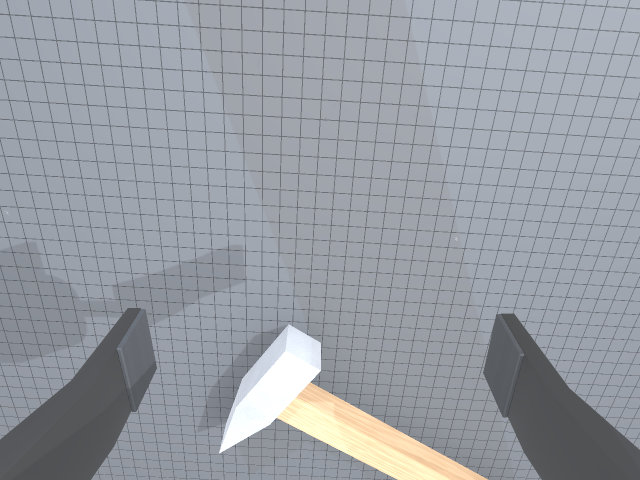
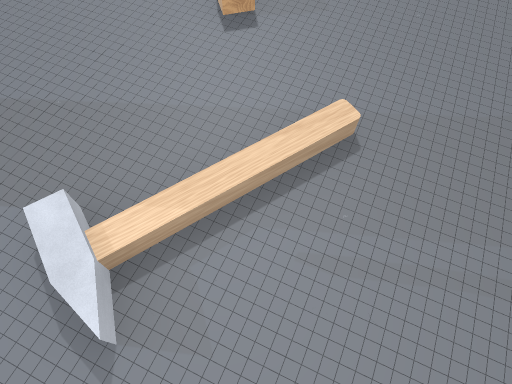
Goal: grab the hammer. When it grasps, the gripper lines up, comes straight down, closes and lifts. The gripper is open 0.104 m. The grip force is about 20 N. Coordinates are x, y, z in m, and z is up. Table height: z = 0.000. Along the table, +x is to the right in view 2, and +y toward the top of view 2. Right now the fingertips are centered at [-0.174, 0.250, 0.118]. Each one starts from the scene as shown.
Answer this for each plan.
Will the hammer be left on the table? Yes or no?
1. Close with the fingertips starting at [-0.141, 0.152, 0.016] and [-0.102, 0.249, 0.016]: Yes
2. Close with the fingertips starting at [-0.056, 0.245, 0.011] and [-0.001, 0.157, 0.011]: No
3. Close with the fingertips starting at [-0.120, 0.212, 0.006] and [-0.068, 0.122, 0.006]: Yes
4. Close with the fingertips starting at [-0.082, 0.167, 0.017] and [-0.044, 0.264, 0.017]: Yes
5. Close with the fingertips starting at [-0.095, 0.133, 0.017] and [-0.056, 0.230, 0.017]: No
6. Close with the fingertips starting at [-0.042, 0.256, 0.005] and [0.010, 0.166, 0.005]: No
